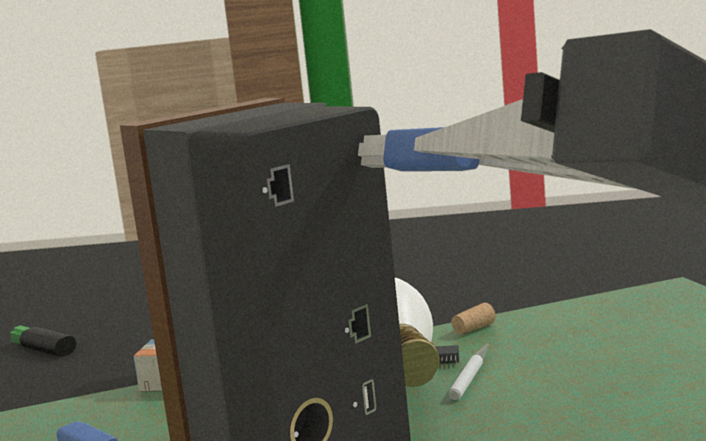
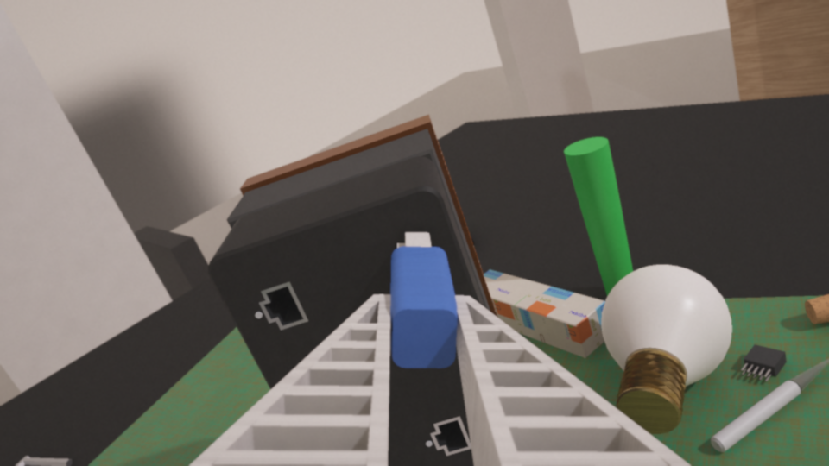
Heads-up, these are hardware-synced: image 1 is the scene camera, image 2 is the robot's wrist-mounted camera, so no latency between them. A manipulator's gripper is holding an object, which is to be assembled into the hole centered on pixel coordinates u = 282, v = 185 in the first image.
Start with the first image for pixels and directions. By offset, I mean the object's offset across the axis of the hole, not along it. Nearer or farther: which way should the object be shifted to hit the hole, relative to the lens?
Nearer
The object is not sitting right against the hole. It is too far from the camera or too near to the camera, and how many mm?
Too far from the camera, by 40.5 mm.
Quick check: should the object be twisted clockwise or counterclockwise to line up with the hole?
counterclockwise
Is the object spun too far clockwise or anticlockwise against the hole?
clockwise
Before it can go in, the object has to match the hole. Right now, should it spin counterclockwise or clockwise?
counterclockwise
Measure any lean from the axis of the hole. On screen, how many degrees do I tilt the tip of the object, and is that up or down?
4°, up
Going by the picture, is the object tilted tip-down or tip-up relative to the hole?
tip-down
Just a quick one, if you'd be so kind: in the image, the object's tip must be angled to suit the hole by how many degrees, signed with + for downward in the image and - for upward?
-4°
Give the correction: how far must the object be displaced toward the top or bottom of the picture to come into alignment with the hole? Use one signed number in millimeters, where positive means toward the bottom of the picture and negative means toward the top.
+15.1 mm
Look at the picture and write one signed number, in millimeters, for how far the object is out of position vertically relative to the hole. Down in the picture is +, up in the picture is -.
-15.1 mm
